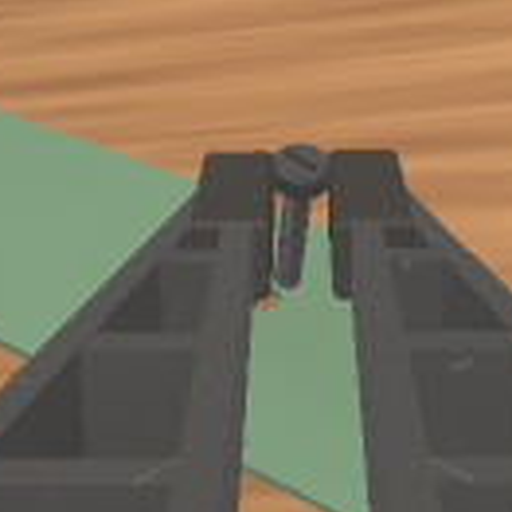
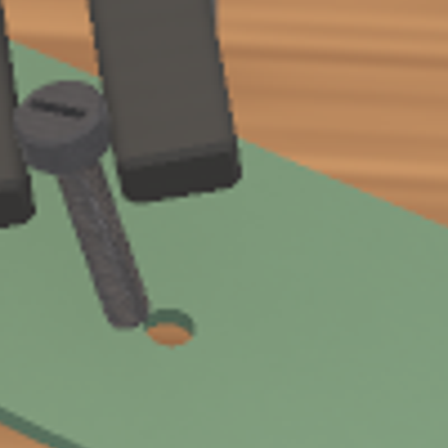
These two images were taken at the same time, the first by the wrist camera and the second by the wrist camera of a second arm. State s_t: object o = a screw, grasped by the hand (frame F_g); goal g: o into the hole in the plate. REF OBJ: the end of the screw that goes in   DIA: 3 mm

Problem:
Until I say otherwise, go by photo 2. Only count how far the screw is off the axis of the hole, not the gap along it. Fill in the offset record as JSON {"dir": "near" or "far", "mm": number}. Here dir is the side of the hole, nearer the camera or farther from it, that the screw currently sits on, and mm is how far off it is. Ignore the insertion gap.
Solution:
{"dir": "near", "mm": 1.1}

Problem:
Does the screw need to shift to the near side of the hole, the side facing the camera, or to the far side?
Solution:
far

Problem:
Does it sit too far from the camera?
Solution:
No.

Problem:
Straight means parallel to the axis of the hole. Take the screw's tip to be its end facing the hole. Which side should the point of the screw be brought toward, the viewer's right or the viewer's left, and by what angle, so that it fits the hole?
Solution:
The viewer's left, 18°

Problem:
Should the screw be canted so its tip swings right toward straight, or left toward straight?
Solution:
Left

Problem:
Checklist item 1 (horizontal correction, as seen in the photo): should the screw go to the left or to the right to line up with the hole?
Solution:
Right

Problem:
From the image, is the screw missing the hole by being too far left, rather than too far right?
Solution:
Yes

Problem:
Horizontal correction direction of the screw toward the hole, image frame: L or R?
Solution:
R
